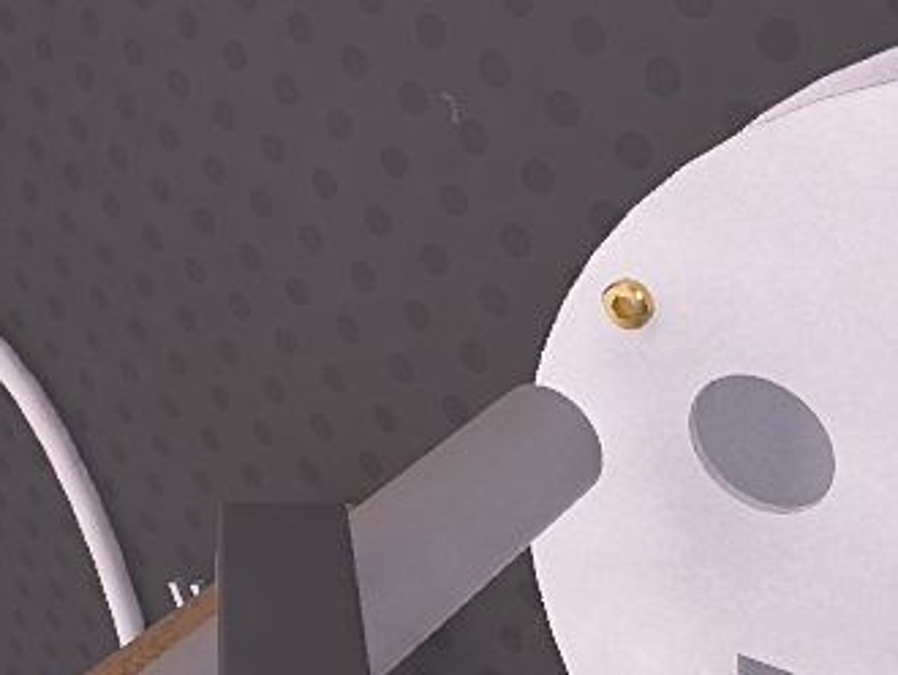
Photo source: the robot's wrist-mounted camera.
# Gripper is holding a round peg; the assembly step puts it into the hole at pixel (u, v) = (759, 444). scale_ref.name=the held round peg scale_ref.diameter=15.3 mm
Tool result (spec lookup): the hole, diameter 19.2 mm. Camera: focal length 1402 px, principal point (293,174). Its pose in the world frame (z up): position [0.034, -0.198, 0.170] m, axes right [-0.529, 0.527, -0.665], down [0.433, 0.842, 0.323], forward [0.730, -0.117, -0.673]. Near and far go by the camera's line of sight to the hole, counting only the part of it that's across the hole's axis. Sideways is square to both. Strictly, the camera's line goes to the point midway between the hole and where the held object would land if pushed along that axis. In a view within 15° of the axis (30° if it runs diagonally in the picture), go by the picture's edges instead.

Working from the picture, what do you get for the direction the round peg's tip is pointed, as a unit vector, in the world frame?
[0.00, 0.00, -1.00]
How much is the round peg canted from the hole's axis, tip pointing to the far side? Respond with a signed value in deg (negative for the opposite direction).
0
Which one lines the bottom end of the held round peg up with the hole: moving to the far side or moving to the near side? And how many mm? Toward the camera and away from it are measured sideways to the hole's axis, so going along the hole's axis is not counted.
Near side, 8.6 mm
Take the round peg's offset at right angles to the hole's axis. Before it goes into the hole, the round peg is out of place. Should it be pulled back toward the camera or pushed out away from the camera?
Pulled back
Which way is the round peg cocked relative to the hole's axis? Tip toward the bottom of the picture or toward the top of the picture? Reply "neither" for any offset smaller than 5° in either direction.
neither
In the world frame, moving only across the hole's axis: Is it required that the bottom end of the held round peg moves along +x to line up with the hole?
No
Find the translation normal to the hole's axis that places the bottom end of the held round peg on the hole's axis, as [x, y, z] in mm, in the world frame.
[-12.7, 14.5, 0.0]
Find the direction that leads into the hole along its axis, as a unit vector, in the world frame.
[0.00, 0.00, -1.00]
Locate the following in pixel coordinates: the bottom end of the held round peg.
(548,440)
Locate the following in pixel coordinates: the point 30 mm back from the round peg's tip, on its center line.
(400,563)
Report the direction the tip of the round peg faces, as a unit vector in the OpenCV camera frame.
[0.67, -0.32, 0.67]
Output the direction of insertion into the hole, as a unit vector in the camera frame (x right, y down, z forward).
[0.67, -0.32, 0.67]
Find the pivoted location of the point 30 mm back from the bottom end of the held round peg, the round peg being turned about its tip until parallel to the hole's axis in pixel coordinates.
(400,563)
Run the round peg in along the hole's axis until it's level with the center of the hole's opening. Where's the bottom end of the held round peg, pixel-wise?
(623,378)
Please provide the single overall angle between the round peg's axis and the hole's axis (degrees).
0°
